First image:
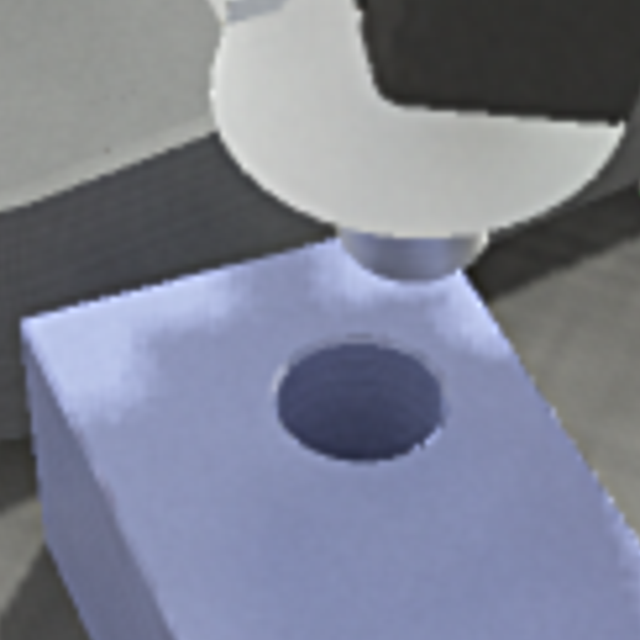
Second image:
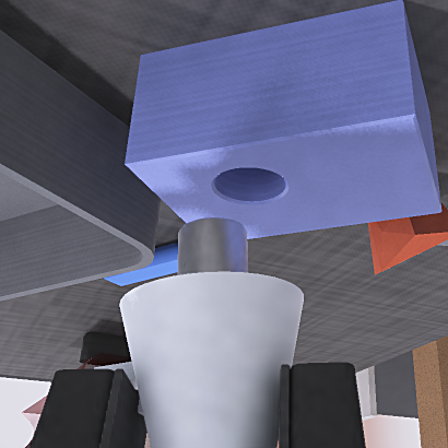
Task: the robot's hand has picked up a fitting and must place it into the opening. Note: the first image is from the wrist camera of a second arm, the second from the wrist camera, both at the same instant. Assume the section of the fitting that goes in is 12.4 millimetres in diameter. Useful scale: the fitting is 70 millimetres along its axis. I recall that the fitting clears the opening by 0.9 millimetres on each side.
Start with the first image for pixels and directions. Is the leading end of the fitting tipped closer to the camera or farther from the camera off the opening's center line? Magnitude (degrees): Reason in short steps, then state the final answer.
Leading end at (412, 229)
10 mm back along its center line: (417, 128)
If it were straight, that would be at (419, 121)
The difference has a component of 6.1 px closer to the camera
At about 8.3 px/mm, that's 6.1 / 8.3 = 0.7 mm
Its rear end leans asin(0.7 / 10) = 4° that way, so its leading end points farther from the camera
So: 4 degrees farther
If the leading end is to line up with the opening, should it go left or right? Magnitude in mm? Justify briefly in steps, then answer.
Leading end at (412, 229), opening at (360, 396)
Gap along the axis ≈ 11.6 mm
Pushed straight in, it lands at (404, 342)
Its miss has a component of 40.9 px right
Scale that way ≈ 11.96 px/mm
Offset = 40.9 / 11.96 = 3.4 mm
So: 3.4 mm left
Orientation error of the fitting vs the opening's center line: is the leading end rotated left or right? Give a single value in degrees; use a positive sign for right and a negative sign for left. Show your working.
Leading end at (412, 229)
10 mm back along its center line: (417, 128)
If it were straight, that would be at (419, 121)
The difference has a component of 2.0 px left
At about 13.1 px/mm, that's 2.0 / 13.1 = 0.2 mm
Its rear end leans asin(0.2 / 10) = 1° that way, so its leading end points right
So: 1
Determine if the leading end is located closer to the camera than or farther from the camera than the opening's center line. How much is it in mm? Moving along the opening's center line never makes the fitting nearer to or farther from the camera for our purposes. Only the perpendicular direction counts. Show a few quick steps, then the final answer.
The first image: leading end at (412, 229), opening at (360, 396)
The second image: leading end at (212, 231), opening at (250, 187)
Let g be the gap along the axis, d the offset away from the first image's camera, and s the offset to the right in the first image
s ≈ 3.4 mm
In the first image it looks 13.1 mm out along the axis: 0.74 g + 0.68 d - 0.01 s = 13.1
In the second image it looks -6.5 mm across the axis (right is positive): -1.0 d + 0.06 s = -6.5
Solving: g = 11.6 mm, d = 6.7 mm
So: 6.7 mm farther
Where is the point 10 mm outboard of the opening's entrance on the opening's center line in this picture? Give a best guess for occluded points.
(365, 300)
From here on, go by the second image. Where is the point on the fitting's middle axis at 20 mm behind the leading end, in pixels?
(214, 340)
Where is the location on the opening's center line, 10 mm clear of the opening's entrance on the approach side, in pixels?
(248, 233)
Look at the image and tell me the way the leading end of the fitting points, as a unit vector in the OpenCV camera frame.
[-0.09, -0.87, 0.48]
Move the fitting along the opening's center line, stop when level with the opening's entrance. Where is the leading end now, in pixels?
(216, 176)
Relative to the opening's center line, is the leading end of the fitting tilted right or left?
Left
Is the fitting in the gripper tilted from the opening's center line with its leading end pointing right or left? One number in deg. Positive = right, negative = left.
-4
